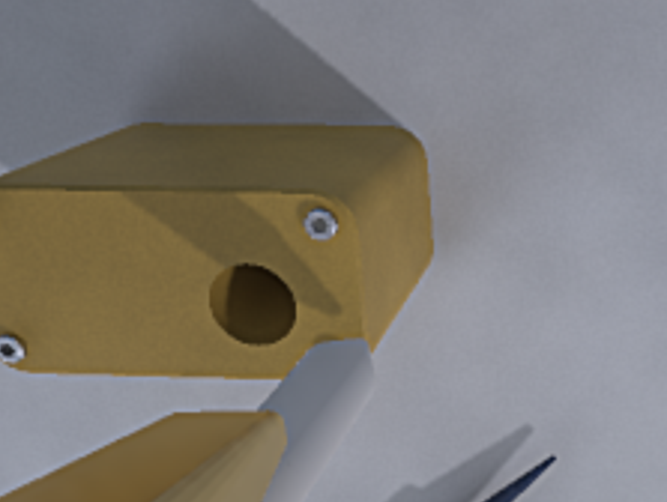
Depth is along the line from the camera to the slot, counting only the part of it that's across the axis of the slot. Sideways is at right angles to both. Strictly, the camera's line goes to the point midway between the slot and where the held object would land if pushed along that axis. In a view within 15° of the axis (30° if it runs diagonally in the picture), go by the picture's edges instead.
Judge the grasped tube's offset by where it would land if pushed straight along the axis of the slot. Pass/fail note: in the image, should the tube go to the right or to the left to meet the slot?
To the left

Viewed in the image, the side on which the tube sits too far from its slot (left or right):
Right

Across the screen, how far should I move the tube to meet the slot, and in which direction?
17.4 mm to the left
